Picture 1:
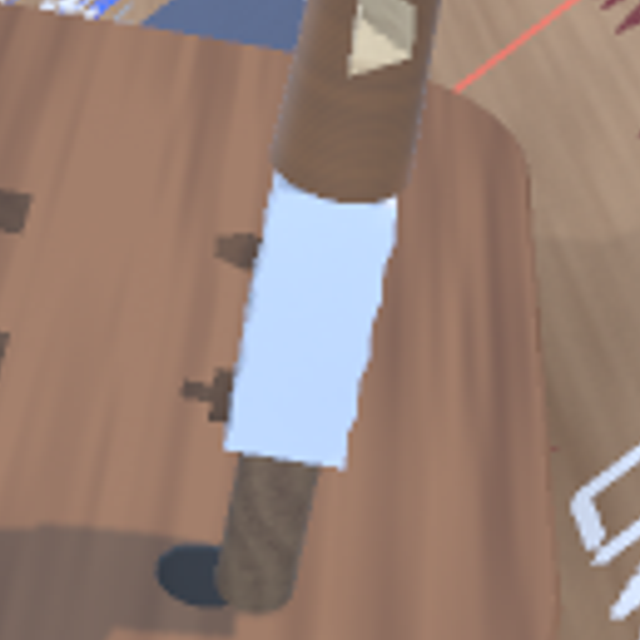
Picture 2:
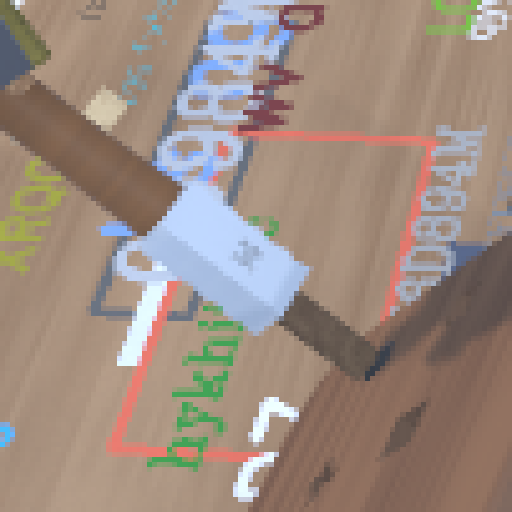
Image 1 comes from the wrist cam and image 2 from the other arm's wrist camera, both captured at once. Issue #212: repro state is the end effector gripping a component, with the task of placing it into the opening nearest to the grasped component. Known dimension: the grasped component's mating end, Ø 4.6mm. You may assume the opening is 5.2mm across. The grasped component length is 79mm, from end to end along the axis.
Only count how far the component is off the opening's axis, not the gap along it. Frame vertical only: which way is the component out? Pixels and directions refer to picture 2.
Toward the bottom
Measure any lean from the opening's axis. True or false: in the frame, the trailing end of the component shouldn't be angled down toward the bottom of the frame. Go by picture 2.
False
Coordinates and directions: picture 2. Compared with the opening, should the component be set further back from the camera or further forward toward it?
Further forward
